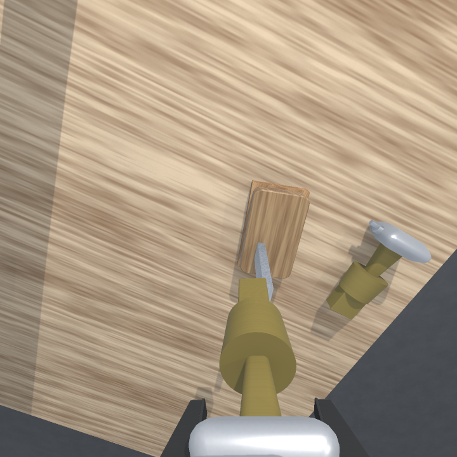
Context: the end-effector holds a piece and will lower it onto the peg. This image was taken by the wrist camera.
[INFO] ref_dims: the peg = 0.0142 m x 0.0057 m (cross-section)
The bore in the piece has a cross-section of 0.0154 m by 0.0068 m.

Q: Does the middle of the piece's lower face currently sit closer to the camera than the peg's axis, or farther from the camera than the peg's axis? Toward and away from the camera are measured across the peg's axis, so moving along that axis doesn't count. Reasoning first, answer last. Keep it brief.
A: Leading end at x=253, y=296, peg at x=265, y=298
Gap along the axis ≈ 9.2 mm
Pushed straight on, it lands at x=252, y=286
Its miss has a component of 12.7 px closer to the camera
Scale that way ≈ 1.52 px/mm
Offset = 12.7 / 1.52 = 8.4 mm
So: Closer

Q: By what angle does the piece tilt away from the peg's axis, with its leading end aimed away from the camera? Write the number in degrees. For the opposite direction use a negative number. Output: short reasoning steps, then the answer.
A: If it were straight, the piece would be seen about 36° from end-on
It's seen about 36° from end-on
Its tail end leans 36 - 36 = 0°
So: 0

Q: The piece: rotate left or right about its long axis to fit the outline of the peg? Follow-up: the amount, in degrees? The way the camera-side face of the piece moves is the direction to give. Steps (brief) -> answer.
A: Across its leading end, its midline runs from x=240, y=297 to x=266, y=296
Matched to the peg, that would run from x=240, y=294 to x=266, y=298
So it's rolled about 13° left
So: Right, 13°

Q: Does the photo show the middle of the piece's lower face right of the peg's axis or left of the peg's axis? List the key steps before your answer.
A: Leading end at x=253, y=296, peg at x=265, y=298
Gap along the axis ≈ 9.2 mm
Pushed straight on, it lands at x=252, y=286
Its miss has a component of 12.1 px left
Scale that way ≈ 1.8 px/mm
Offset = 12.1 / 1.8 = 6.7 mm
So: Left
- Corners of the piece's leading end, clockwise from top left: x=238, y=278, x=265, y=277, x=267, y=313, x=241, y=314
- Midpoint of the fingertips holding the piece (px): x=259, y=405
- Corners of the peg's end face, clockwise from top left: x=263, y=286, x=273, y=288, x=268, y=309, x=258, y=307
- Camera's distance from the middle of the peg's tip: 15.1 cm
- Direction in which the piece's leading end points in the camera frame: [0.05, -0.35, 0.93]
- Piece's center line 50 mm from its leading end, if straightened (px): x=258, y=385
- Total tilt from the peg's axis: 0°
